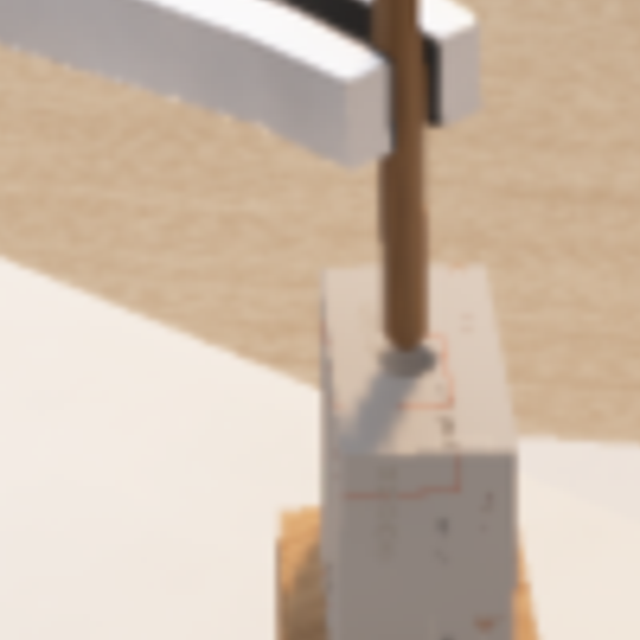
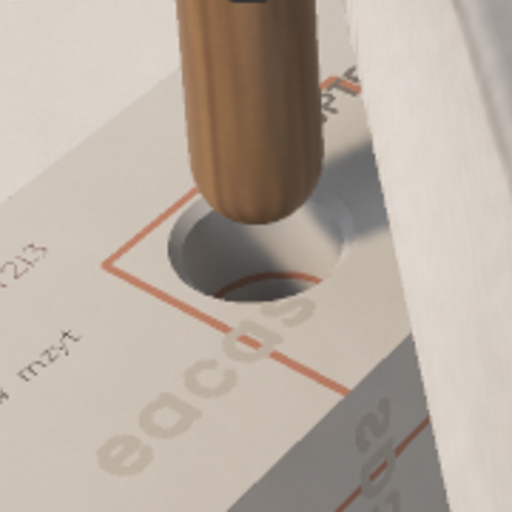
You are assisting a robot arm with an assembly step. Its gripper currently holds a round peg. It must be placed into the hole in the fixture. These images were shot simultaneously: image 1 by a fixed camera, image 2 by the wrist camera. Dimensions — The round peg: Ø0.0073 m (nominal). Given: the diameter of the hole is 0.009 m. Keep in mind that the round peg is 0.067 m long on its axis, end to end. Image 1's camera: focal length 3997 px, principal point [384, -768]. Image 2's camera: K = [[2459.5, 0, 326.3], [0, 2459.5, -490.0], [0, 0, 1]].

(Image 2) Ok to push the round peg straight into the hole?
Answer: No. Tilt the round peg's tail end 3 degrees left, pivoting on its leading end. Then push it straight in.
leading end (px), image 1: [406, 347]
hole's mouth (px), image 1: [407, 359]
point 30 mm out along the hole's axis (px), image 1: [409, 176]
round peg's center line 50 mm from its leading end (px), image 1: [398, 44]
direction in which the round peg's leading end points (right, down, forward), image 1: [0.02, 0.97, 0.26]
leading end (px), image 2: [260, 207]
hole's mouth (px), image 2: [261, 237]
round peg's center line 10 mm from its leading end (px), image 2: [249, 56]
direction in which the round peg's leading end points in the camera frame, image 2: [0.05, 0.92, 0.40]
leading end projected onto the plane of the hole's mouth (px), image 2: [264, 237]
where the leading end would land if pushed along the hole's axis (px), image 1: [405, 360]
